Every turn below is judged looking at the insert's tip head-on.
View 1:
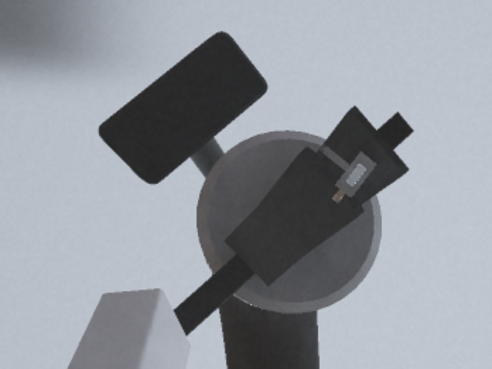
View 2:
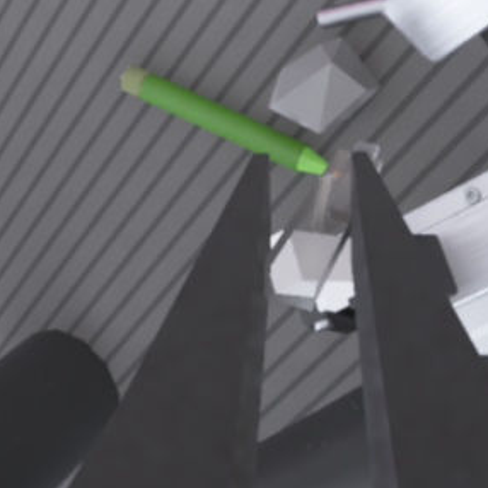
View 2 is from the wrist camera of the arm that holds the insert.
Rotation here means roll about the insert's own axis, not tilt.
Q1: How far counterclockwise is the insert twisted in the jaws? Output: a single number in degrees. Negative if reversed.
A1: +10
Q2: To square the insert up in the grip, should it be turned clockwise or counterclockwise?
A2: Clockwise
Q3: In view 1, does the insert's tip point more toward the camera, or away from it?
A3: Toward
